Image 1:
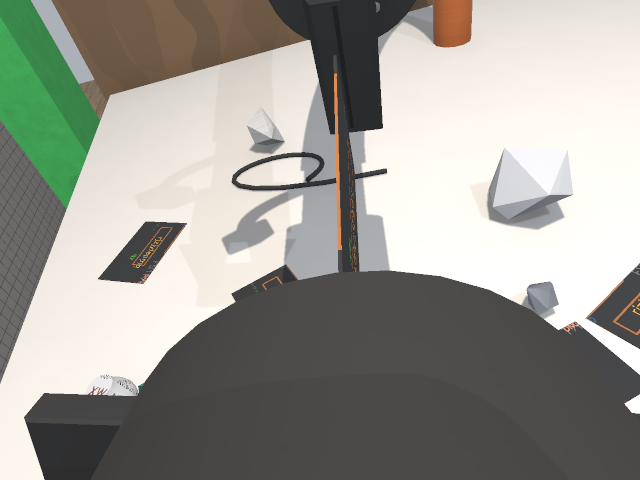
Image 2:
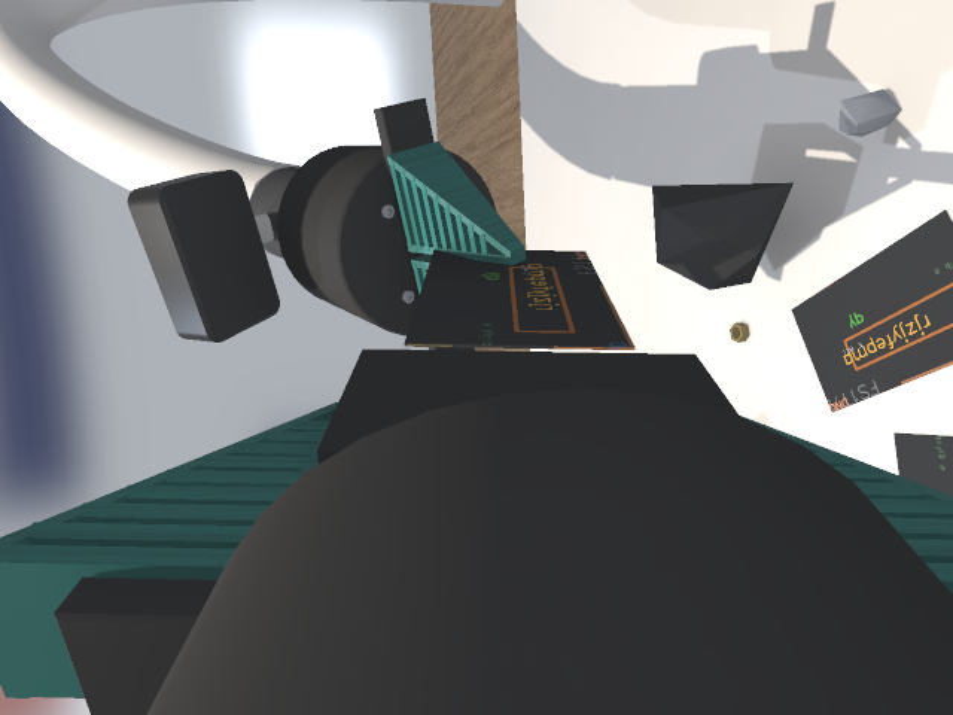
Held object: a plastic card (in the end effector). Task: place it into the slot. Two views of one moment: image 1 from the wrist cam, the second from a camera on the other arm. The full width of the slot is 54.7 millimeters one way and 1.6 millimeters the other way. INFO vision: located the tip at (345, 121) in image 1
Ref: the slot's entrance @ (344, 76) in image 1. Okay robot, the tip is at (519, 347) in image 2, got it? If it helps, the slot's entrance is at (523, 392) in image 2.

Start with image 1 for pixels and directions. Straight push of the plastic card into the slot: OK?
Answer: Yes. It's lined up and straight, so guide it straight in.
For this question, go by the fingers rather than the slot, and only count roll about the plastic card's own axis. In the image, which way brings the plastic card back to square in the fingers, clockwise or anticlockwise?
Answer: clockwise
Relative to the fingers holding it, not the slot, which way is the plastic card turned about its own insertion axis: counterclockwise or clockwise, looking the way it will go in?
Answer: Counterclockwise
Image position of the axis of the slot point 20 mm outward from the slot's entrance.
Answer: (346, 115)
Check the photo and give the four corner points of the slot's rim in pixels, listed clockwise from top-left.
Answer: (332, 8), (337, 8), (353, 126), (350, 127)
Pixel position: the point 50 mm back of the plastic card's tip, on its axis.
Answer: (350, 248)
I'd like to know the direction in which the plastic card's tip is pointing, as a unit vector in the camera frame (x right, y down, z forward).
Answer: [0.00, -0.87, 0.49]
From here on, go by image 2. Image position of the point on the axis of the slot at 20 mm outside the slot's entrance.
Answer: (519, 352)
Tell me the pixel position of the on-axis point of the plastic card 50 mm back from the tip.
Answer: (512, 281)
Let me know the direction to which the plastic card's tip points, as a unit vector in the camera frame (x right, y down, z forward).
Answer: [-0.02, 0.41, -0.91]
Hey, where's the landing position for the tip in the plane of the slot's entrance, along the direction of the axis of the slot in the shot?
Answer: (524, 392)
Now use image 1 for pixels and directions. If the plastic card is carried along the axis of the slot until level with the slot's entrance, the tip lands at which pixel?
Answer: (344, 76)
